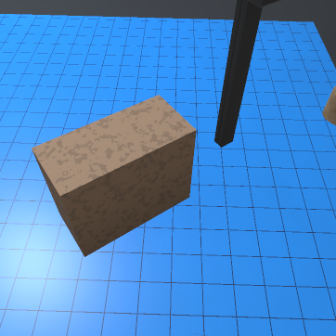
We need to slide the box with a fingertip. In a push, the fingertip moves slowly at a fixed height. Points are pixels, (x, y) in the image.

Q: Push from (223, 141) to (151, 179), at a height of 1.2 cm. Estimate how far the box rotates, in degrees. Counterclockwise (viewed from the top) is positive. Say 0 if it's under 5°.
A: 0
